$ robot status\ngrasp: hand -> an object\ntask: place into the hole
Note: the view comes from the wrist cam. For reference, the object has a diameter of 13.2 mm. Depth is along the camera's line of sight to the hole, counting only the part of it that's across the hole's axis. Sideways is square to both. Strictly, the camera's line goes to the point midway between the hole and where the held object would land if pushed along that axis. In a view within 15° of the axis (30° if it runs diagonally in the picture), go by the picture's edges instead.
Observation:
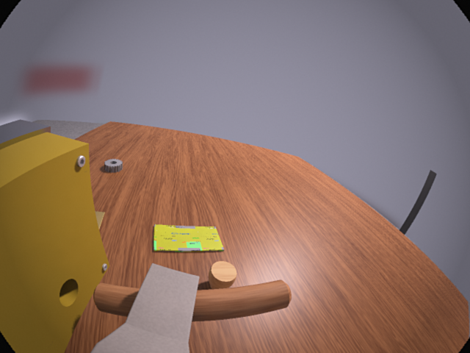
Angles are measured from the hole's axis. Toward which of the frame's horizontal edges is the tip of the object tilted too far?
Toward the bottom edge
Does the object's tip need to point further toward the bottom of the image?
No
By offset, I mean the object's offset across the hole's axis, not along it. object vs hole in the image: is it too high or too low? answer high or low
high
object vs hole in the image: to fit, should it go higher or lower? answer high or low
low
